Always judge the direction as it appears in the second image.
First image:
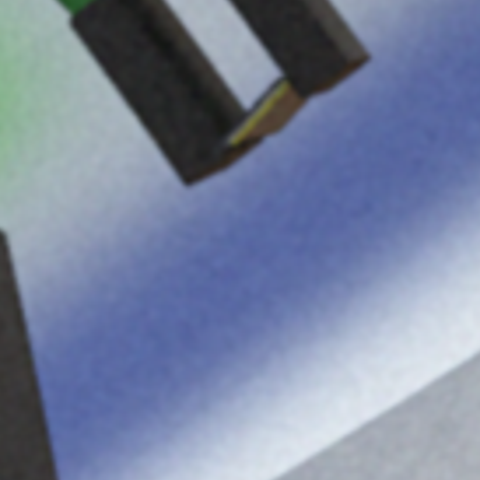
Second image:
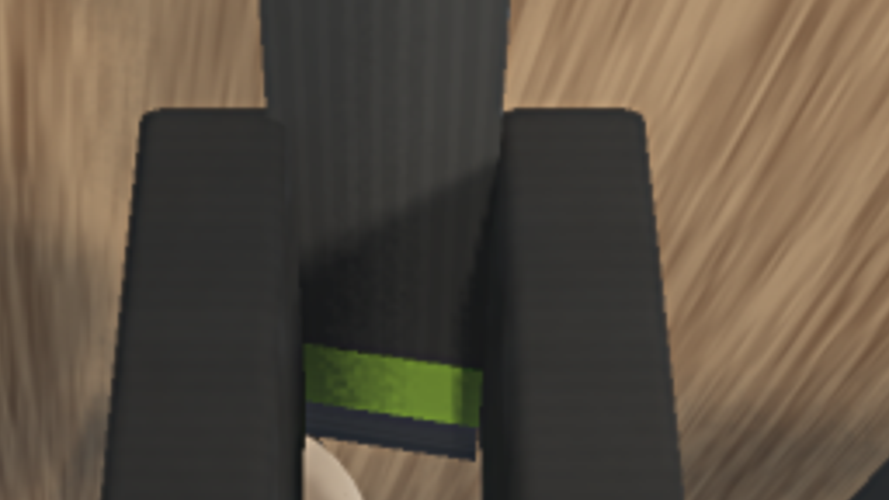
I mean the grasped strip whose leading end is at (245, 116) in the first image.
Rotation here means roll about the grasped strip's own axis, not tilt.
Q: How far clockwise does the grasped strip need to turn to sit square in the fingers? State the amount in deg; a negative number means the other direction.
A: -10
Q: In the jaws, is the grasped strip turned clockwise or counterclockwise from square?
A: Clockwise
